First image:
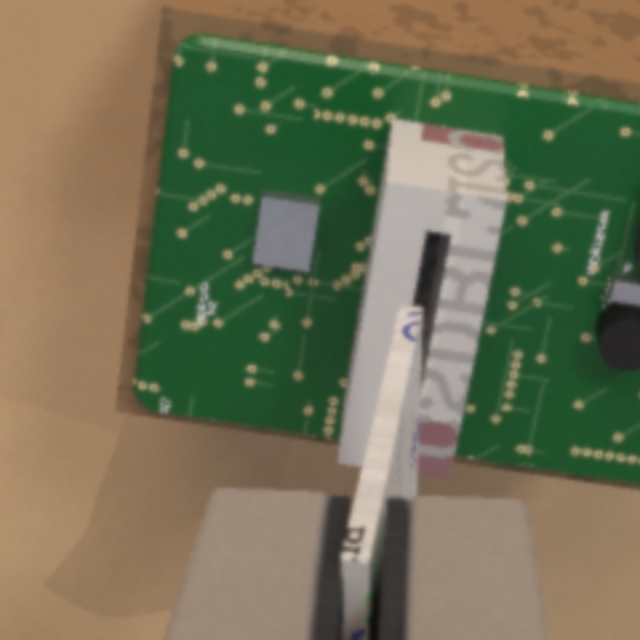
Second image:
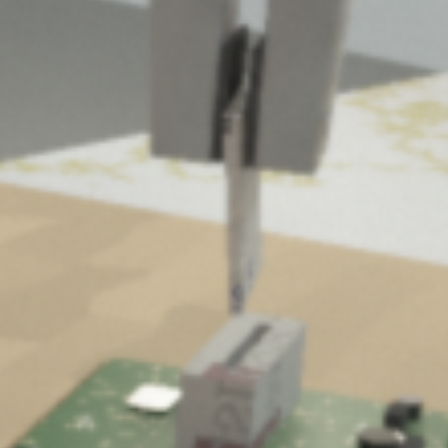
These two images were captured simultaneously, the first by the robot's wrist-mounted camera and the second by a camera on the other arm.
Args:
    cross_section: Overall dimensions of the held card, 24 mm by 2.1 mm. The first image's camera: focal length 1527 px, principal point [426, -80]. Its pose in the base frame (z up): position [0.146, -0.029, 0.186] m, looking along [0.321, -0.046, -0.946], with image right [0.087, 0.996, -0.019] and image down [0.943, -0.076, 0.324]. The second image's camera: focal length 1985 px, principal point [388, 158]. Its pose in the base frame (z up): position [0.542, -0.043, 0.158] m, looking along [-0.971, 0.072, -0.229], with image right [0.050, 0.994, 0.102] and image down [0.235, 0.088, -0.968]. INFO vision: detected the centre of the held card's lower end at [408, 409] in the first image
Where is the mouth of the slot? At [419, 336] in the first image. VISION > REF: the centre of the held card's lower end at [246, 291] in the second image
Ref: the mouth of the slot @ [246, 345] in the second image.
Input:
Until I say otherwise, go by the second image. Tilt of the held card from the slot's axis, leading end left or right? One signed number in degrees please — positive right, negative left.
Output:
6.1
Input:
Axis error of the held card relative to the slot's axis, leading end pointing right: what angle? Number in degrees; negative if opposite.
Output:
6.1
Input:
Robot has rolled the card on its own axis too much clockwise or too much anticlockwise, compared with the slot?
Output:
anticlockwise
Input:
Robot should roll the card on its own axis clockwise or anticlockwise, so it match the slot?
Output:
clockwise
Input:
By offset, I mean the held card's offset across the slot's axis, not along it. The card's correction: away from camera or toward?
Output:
Away from the camera.
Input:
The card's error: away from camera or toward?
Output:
Toward the camera.
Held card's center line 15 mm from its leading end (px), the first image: [385, 521]
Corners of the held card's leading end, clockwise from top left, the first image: [400, 304], [422, 306], [416, 509], [395, 507]
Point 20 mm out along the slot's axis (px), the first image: [413, 465]
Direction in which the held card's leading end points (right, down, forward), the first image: [0.12, -0.36, 0.93]
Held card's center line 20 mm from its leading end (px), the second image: [243, 170]
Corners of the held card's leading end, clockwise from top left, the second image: [249, 267], [262, 267], [241, 316], [228, 316]
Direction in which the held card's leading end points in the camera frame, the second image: [0.00, 0.97, 0.26]
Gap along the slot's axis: 0.010 m
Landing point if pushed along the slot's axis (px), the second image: [240, 348]
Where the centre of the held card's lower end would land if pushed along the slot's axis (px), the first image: [411, 350]
